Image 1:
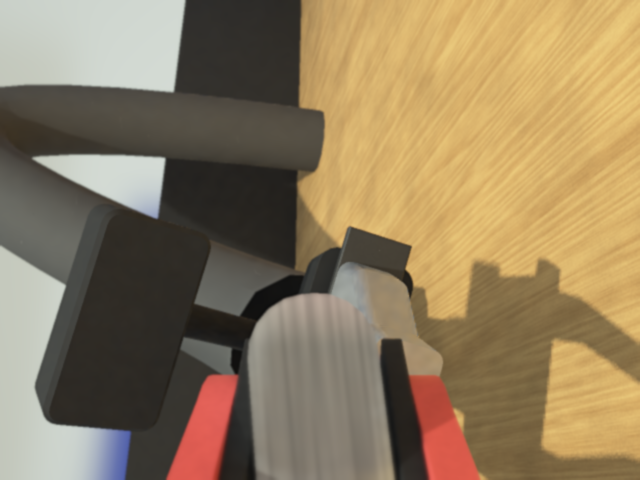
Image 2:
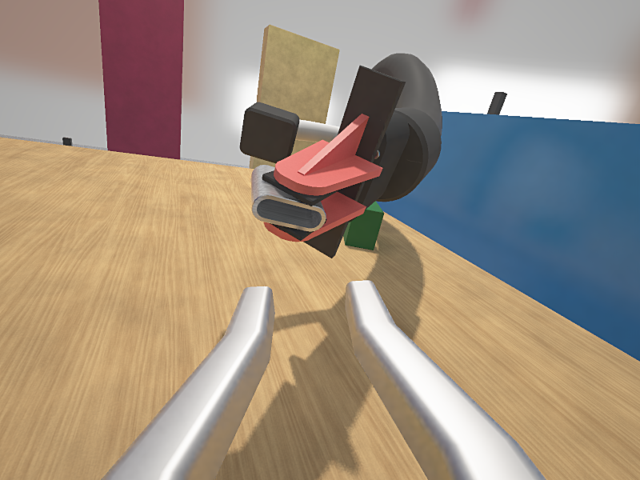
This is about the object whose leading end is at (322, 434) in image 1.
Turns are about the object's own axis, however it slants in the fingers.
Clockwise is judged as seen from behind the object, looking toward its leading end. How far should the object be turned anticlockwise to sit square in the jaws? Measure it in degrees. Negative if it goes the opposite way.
-6
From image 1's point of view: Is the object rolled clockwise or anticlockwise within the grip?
anticlockwise
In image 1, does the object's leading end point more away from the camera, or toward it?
away
